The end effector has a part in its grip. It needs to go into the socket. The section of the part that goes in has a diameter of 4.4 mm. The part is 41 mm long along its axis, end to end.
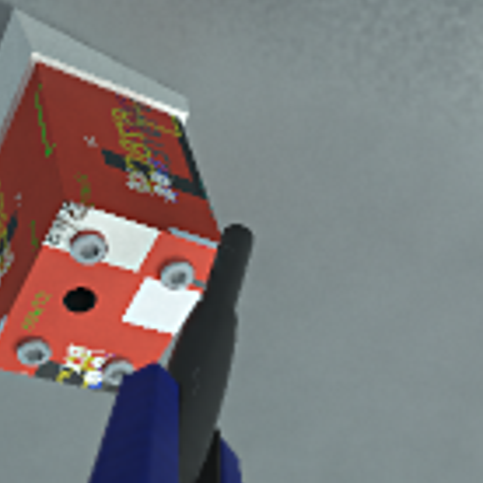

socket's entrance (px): (80, 300)
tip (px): (238, 237)
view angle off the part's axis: 41°
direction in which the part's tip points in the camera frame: [0.17, -0.77, 0.61]
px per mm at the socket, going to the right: 7.1
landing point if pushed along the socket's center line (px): (224, 200)
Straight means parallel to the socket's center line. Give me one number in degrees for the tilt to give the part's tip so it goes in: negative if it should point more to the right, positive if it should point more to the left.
+24°
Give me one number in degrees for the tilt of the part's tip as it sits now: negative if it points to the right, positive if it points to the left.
-24°
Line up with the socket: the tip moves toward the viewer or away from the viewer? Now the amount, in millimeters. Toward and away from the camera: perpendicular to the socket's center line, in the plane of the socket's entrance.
away, 11 mm
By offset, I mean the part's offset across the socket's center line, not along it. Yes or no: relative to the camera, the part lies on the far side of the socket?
No
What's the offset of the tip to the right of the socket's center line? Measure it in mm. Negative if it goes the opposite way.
23
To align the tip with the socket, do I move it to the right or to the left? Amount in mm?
left, 23 mm
